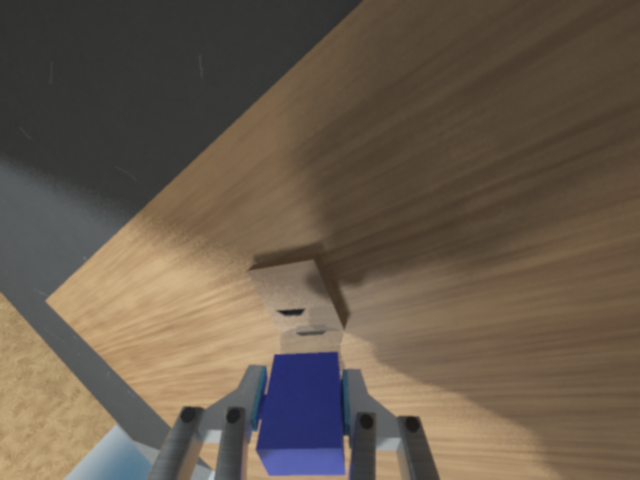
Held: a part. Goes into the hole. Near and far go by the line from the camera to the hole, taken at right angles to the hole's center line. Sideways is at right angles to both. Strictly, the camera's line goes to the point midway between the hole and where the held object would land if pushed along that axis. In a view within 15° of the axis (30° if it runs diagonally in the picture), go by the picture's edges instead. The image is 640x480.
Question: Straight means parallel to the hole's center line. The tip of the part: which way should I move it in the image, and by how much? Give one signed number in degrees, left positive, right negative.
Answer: -18°

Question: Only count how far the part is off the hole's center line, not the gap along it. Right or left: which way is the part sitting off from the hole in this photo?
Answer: right

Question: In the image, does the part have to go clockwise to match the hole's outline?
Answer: No.

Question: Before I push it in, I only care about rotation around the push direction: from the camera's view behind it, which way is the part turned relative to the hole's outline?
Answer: Clockwise

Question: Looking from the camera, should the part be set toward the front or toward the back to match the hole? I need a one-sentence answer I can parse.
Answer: It should be set toward the back.
